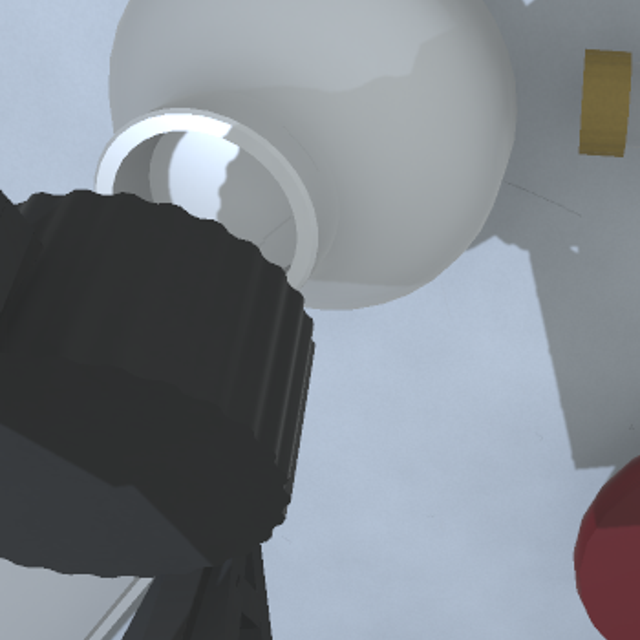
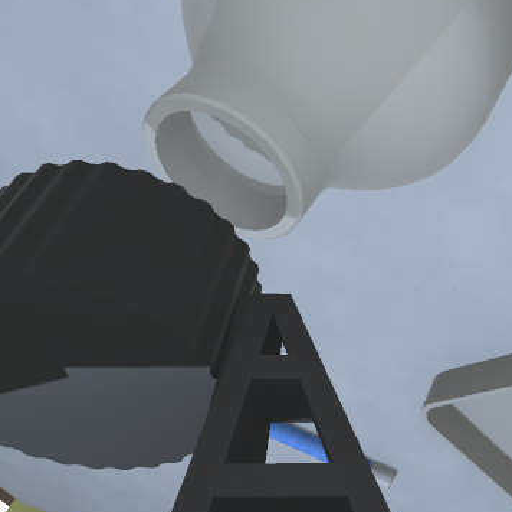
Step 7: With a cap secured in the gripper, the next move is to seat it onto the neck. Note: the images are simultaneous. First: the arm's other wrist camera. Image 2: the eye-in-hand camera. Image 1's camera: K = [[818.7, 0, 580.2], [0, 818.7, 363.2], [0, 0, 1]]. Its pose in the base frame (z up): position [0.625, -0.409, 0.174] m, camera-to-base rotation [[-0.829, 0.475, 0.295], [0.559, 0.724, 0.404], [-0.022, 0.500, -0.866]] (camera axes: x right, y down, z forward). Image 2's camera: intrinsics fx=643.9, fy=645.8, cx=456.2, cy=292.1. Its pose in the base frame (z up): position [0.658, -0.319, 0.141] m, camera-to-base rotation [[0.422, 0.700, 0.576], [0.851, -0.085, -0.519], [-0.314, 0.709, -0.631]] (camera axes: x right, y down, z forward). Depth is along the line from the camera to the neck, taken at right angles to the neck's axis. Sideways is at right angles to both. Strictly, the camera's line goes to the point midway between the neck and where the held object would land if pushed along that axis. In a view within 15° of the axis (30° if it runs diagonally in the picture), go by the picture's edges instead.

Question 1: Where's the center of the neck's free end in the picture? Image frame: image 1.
[205, 221]
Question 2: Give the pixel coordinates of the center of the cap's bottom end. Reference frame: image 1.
[143, 325]
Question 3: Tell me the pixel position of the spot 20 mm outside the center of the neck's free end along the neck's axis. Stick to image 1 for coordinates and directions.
[129, 285]
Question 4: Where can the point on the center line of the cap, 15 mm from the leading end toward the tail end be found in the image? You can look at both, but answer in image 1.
[102, 438]
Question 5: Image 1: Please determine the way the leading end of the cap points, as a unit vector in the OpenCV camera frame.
[-0.10, -0.74, 0.66]
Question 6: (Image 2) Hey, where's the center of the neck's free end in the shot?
[221, 175]
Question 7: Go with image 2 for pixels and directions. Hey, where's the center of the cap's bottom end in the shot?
[131, 270]
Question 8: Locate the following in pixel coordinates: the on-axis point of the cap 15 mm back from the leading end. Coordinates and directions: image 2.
[87, 353]
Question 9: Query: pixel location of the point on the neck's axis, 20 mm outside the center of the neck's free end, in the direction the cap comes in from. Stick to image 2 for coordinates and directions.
[147, 256]
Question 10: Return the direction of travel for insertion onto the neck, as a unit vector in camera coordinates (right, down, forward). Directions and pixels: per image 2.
[0.31, -0.71, 0.63]
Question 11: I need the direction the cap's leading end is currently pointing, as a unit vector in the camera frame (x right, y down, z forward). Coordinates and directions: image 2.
[-0.01, -0.69, 0.72]
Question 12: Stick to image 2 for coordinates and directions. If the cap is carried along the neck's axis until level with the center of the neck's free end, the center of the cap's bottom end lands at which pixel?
[230, 162]
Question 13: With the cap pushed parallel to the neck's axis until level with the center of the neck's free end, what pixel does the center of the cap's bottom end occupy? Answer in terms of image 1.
[235, 237]
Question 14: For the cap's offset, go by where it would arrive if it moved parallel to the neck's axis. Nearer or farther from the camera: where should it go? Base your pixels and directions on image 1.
farther
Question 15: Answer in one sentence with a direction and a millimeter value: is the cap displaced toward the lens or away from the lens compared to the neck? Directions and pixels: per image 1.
It is displaced 1 mm toward the lens.
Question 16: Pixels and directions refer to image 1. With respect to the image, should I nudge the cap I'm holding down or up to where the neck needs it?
up
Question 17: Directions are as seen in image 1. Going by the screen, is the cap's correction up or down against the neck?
The correction is up on the screen.
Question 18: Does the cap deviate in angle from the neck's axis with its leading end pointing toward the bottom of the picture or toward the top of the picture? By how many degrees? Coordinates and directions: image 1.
up, 18.7°
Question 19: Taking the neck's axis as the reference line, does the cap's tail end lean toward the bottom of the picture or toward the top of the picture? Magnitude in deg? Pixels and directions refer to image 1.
down, 18.7°
